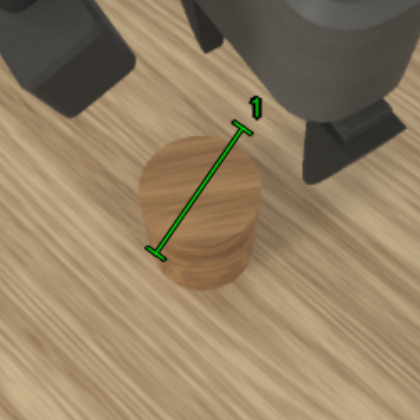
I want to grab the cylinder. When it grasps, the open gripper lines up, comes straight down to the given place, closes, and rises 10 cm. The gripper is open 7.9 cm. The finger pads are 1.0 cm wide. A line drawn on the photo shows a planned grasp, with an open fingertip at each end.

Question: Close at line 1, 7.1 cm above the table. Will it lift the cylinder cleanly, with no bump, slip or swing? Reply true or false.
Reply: false
